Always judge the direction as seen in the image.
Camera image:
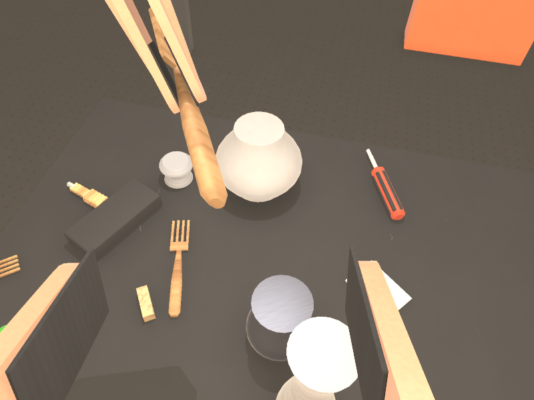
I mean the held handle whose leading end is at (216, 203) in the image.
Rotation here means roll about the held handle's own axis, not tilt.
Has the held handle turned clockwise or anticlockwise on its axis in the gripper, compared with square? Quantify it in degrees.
Anticlockwise, 18°
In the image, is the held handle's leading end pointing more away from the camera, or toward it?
Toward
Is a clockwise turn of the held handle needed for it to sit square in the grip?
Yes
